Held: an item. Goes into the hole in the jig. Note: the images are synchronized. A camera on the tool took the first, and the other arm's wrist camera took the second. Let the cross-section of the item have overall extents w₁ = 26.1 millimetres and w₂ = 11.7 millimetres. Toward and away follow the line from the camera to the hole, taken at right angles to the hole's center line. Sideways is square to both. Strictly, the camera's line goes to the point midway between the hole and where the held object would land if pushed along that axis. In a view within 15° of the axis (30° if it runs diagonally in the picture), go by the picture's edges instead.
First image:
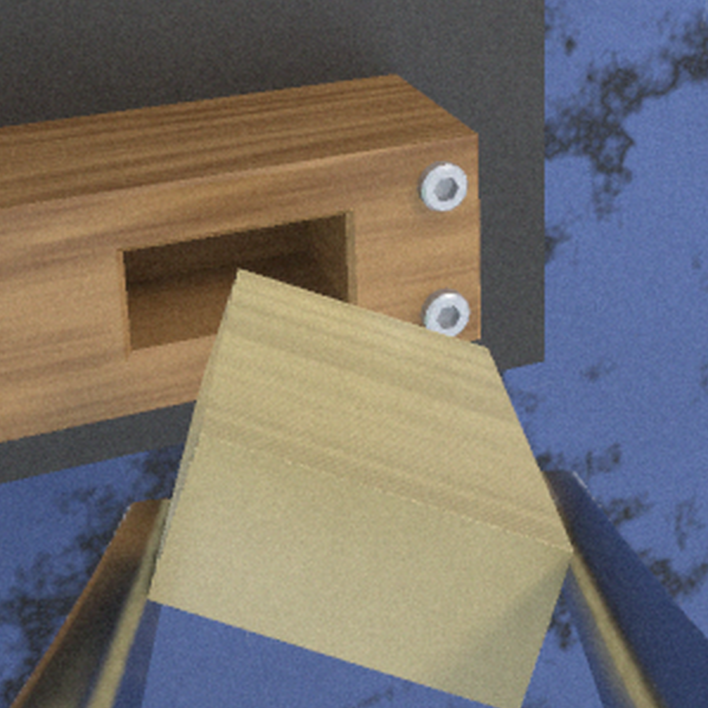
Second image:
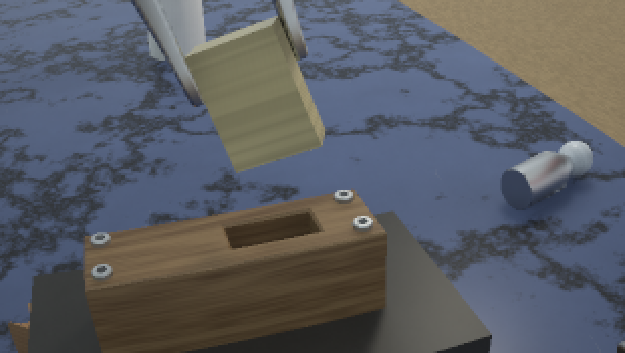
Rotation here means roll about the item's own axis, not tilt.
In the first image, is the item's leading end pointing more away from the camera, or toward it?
Away

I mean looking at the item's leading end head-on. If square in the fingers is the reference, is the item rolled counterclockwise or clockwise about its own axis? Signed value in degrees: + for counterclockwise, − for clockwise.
22

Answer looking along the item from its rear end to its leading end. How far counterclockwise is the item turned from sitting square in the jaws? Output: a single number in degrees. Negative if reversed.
-22

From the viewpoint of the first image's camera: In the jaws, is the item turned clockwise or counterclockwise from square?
Clockwise
